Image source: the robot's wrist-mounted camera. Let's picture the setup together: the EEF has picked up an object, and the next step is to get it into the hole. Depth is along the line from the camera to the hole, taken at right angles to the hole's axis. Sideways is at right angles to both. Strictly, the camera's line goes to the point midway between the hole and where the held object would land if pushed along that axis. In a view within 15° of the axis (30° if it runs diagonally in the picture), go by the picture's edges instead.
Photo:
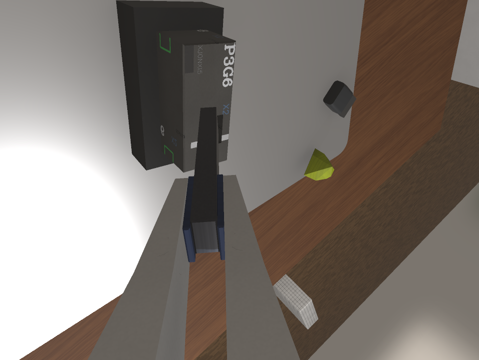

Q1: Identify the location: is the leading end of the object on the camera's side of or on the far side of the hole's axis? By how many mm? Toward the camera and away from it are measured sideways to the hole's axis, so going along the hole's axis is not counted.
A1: 15 mm to the camera's side
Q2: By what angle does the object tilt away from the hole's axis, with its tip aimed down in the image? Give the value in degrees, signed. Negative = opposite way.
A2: -21
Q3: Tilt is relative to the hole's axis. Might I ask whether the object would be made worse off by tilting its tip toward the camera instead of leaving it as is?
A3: No
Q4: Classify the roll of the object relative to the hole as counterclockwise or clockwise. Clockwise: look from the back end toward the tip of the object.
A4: counterclockwise
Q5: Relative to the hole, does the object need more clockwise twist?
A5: Yes.
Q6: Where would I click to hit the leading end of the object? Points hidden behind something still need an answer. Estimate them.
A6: (209, 119)
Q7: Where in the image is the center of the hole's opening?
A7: (213, 130)
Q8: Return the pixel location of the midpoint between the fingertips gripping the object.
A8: (207, 191)
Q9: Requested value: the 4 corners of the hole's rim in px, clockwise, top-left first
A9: (205, 117), (223, 114), (221, 142), (204, 147)
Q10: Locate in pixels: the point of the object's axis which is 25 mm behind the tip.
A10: (208, 143)
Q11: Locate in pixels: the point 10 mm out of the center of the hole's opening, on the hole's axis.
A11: (223, 138)
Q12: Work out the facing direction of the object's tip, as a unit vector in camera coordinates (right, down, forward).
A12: [-0.06, -0.57, 0.82]
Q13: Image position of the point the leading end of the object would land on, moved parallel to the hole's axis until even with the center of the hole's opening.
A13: (200, 113)
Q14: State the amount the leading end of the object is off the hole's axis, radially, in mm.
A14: 16
